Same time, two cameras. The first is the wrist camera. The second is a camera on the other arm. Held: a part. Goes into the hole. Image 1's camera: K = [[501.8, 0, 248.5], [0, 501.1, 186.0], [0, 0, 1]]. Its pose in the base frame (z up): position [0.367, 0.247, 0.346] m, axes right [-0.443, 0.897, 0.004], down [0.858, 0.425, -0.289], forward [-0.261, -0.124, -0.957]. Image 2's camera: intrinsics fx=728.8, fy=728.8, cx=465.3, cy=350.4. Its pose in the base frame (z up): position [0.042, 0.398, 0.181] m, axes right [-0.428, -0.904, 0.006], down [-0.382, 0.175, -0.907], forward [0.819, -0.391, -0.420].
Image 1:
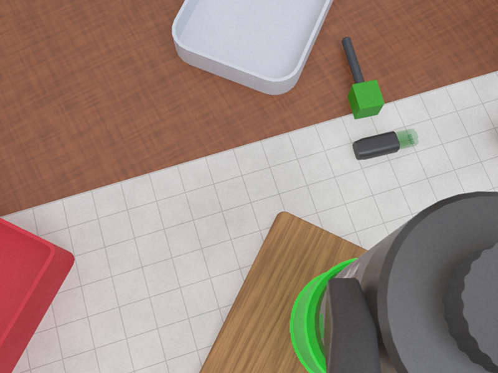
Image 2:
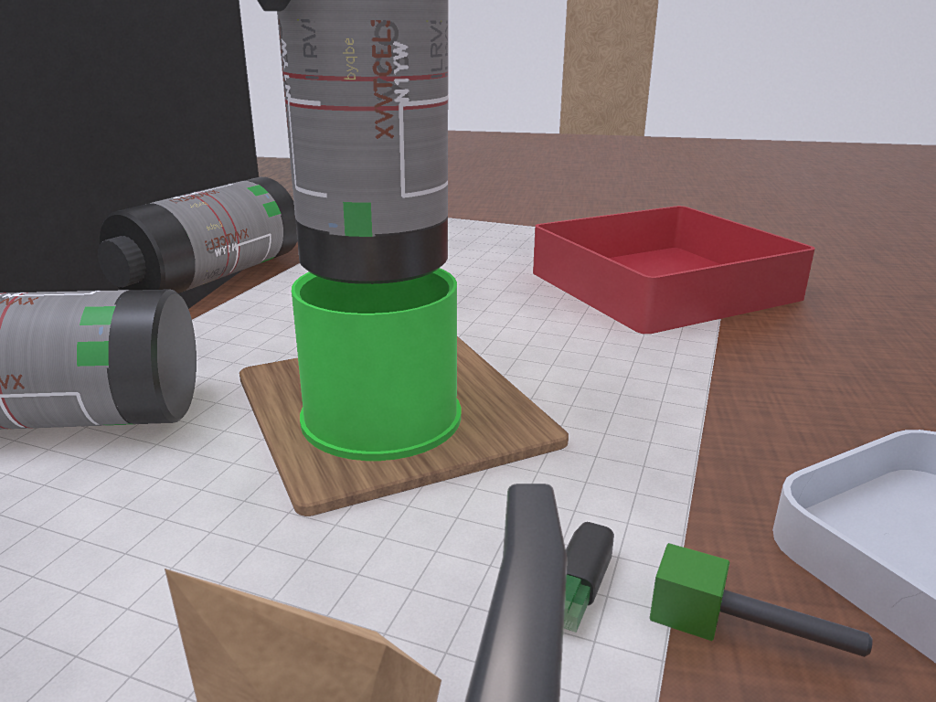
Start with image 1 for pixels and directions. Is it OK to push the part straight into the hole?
Yes. It's lined up and straight, so guide it straight in.
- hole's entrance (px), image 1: (372, 325)
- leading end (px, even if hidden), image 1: (377, 324)
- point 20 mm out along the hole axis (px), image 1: (382, 324)
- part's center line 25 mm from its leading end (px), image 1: (390, 323)
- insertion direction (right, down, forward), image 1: [0.00, 0.29, 0.96]
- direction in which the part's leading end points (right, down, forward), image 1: [0.00, 0.29, 0.96]
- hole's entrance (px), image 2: (375, 284)
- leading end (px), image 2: (374, 261)
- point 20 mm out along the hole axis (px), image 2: (372, 239)
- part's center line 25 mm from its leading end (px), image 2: (372, 203)
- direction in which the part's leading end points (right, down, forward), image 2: [-0.01, 0.91, 0.42]
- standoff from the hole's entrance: 10 mm
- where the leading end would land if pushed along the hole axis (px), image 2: (375, 283)
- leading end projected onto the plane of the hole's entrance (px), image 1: (372, 325)
